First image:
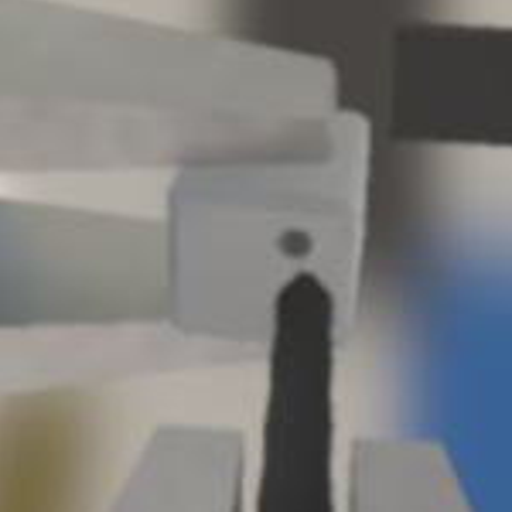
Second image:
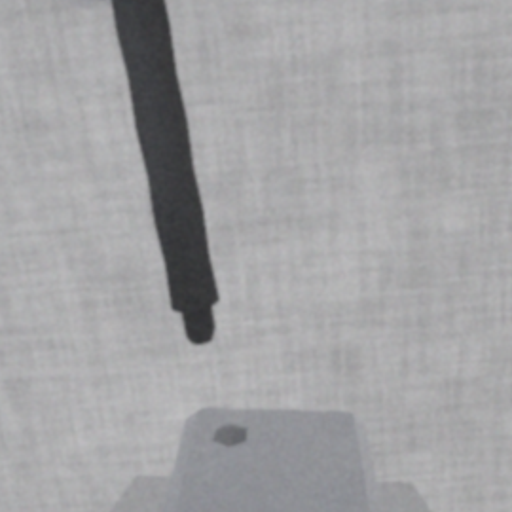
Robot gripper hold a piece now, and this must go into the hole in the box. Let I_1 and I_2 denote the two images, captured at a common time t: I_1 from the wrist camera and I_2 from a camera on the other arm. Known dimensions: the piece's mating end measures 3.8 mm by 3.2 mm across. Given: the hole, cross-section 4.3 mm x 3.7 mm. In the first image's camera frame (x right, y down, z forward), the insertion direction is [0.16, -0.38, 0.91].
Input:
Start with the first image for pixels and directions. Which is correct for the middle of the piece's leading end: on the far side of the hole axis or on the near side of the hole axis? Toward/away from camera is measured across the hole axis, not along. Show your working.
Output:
The first image: leading end at [305, 282], hole at [295, 244]
The second image: leading end at [202, 340], hole at [230, 433]
Let g be the gap along the axis, d the offset away from the first image's camera, and s the offset to the right in the first image
s ≈ 2.0 mm
In the first image it looks 3.4 mm out along the axis: 0.6 g + 0.8 d - 0.01 s = 3.4
In the second image it looks 10.3 mm out along the axis: 0.8 g - 0.14 d + 0.58 s = 10.3
Solving: g = 10.8 mm, d = -3.8 mm
Answer: Near side
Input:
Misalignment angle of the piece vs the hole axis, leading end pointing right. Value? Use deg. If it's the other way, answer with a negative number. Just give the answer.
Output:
-4
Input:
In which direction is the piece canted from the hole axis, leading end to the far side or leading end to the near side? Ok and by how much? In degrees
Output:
11 deg to the far side
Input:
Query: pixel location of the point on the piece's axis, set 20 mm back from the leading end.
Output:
[300, 394]
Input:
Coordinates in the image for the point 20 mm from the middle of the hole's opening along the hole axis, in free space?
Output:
[267, 366]
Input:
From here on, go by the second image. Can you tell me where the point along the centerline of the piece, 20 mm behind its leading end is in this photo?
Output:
[170, 168]
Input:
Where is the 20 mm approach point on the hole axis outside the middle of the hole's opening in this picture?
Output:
[230, 275]
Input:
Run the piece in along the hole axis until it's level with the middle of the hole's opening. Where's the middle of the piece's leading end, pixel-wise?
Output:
[204, 420]
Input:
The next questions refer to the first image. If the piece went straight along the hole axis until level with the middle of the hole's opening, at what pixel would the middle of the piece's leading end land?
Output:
[317, 222]
